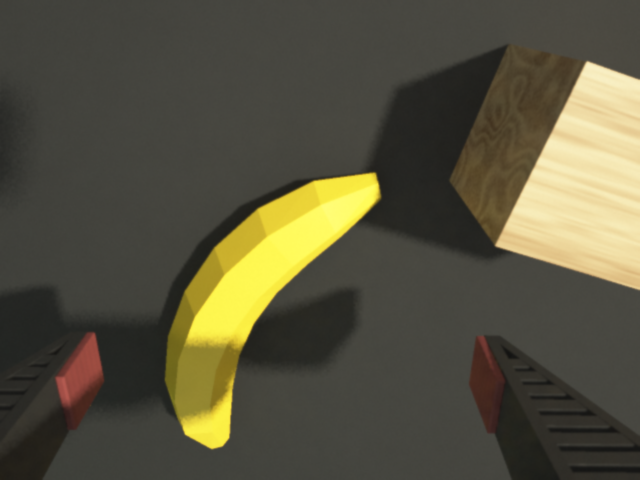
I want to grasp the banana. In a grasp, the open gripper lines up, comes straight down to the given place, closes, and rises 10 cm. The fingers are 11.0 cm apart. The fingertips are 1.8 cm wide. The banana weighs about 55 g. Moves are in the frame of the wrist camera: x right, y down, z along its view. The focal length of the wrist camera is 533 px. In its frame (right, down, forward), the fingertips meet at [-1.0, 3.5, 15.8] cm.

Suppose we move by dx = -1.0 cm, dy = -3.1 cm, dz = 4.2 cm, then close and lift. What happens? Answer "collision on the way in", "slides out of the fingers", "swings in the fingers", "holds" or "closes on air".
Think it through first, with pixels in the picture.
Open fingertips: [119, 249] and [413, 252]
Their height above the table: 0.5 cm
Way in: clear.
The fingers overlap it by 1.9 cm from their tips.
Width at the pads: 4.3 cm
Once gripped, the pads press on it head-on.
Weight: about 55 g
Center of mass: [236, 313], 2.6 cm horizontally from the middle of where it's gripped
The pads can hold that.
Answer: holds
